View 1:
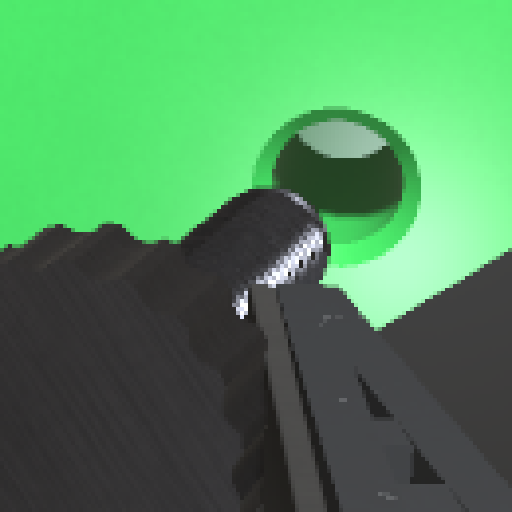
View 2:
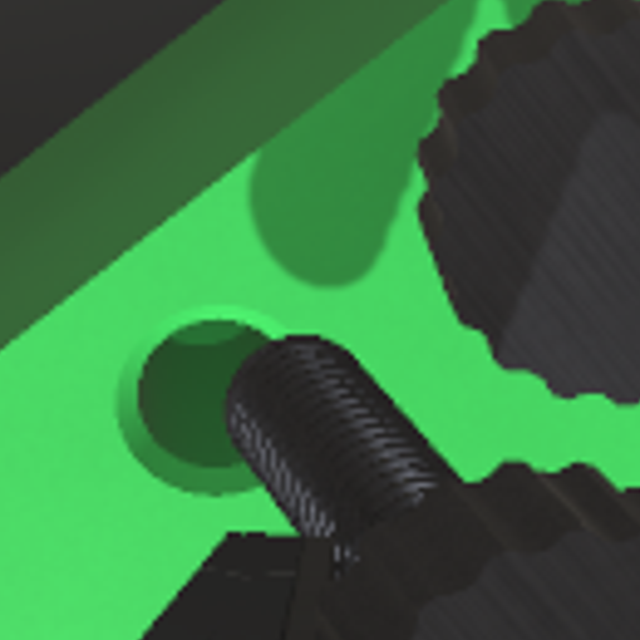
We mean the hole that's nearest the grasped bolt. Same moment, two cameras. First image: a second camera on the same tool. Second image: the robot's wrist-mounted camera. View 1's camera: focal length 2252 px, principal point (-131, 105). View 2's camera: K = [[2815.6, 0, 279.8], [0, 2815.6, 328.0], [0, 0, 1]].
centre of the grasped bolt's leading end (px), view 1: (272, 243)
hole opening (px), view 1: (336, 188)
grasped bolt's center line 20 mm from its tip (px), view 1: (194, 316)
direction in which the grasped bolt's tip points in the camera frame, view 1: [0.44, -0.21, 0.87]
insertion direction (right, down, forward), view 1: [0.23, -0.26, 0.94]
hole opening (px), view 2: (217, 401)
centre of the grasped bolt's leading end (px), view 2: (294, 401)
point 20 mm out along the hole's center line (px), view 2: (233, 517)
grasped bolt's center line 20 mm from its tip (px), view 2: (394, 527)
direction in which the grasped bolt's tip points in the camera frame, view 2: [-0.29, -0.34, 0.89]
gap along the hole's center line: 7.5 mm
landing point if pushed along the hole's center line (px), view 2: (286, 362)
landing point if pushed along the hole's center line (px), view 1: (278, 214)
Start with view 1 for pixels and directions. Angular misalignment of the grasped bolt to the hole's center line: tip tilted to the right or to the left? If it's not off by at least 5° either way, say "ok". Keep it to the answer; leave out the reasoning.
right
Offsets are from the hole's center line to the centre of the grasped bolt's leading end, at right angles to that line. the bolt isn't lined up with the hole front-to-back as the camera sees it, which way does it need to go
forward, toward the camera
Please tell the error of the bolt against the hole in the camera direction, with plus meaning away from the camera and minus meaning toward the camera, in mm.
+3.1 mm
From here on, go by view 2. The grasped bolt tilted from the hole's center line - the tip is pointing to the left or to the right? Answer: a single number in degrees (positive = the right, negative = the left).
-13
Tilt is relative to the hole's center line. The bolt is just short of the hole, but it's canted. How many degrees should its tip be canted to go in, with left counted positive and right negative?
-13°
